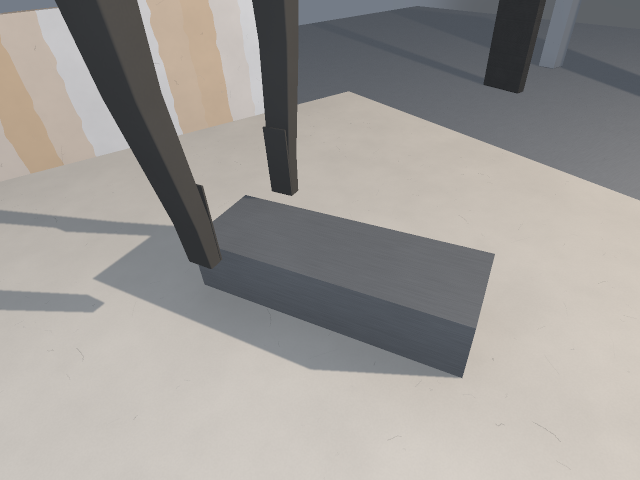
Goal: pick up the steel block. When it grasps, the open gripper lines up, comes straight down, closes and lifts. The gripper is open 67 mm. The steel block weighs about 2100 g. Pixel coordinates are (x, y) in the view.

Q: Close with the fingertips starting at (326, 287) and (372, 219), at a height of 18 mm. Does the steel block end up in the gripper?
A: No
